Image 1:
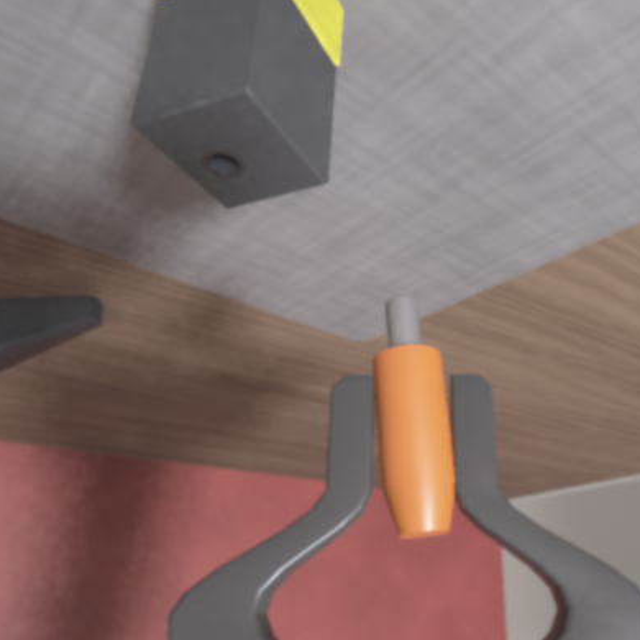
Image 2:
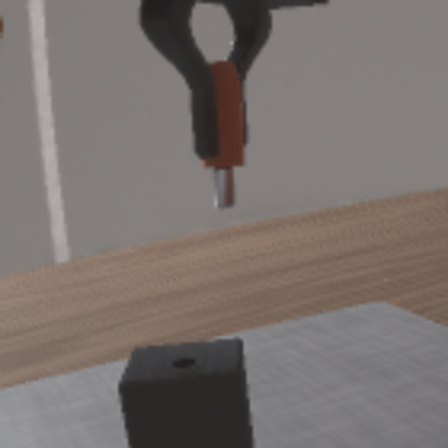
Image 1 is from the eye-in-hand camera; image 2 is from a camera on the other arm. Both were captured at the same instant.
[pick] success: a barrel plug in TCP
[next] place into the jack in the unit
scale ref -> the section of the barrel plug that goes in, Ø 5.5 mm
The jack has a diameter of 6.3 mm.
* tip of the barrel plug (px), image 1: x=400, y=300
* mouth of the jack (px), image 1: x=223, y=164
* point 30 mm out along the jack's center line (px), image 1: x=201, y=301
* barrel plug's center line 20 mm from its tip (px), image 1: x=411, y=411
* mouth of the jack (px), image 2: x=184, y=363
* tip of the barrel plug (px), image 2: x=225, y=208
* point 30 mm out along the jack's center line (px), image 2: x=168, y=238
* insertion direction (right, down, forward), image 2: [0.04, 0.94, 0.35]
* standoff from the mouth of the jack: 30.4 mm
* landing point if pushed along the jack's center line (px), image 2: x=235, y=317
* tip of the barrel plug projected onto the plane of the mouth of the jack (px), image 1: x=401, y=160

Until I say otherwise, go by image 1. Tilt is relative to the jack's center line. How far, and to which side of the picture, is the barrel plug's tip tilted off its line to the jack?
5° to the left

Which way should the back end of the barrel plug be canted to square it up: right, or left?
It should be canted left.

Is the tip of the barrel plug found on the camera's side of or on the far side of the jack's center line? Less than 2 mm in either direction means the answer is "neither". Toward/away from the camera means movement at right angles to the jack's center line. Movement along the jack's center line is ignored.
camera's side

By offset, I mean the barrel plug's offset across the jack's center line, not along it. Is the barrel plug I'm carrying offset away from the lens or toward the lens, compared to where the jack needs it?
It's offset toward the lens.

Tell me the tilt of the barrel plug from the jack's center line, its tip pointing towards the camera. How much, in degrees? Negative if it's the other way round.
-1

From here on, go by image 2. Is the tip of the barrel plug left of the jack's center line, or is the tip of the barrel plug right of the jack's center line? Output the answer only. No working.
right

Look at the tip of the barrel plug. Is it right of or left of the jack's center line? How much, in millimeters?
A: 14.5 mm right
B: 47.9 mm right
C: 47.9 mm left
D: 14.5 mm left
A

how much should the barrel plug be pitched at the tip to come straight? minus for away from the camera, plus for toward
-5°

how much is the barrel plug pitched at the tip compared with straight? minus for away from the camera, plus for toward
+5°
